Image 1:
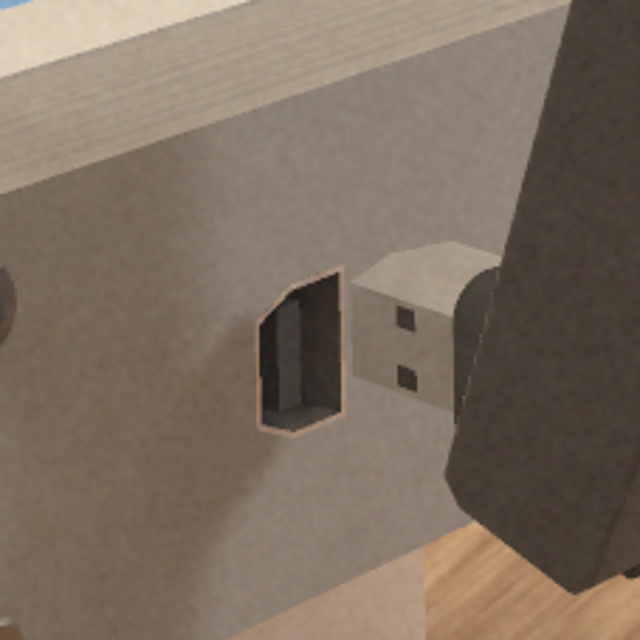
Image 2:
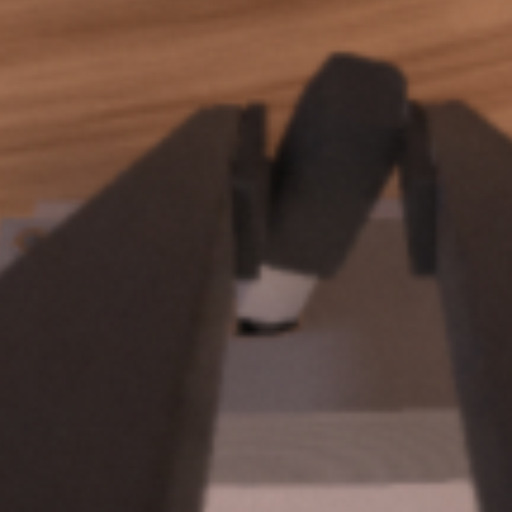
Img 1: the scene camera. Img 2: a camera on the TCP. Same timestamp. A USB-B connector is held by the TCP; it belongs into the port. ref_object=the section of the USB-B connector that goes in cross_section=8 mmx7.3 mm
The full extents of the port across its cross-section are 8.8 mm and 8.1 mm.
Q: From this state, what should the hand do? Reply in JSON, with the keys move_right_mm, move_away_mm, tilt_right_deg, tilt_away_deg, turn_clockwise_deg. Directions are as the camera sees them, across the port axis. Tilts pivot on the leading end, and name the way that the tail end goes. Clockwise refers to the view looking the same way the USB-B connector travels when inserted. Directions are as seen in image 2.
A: {"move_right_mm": 0.0, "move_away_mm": 3.8, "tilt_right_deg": -19, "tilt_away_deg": 3, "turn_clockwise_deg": 0}
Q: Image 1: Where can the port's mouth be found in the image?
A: [300, 358]
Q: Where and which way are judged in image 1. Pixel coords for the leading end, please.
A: [400, 317]
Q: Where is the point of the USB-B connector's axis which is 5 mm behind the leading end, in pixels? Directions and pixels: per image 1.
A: [451, 334]
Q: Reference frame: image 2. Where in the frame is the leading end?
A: [265, 296]
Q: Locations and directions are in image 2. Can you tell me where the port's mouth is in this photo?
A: [266, 309]
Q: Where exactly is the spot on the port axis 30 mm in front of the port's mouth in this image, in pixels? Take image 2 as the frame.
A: [253, 144]
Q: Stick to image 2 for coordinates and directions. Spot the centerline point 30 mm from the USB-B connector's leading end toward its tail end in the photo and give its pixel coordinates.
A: [345, 134]
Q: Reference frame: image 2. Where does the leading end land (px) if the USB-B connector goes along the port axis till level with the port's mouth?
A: [269, 333]
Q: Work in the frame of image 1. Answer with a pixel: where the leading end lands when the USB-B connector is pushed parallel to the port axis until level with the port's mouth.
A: [295, 297]
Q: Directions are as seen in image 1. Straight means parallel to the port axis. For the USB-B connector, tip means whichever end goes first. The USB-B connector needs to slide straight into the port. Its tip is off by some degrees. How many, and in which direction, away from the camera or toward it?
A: 18 degrees, away from the camera.
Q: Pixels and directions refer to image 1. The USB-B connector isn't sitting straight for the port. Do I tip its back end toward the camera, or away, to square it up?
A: Away
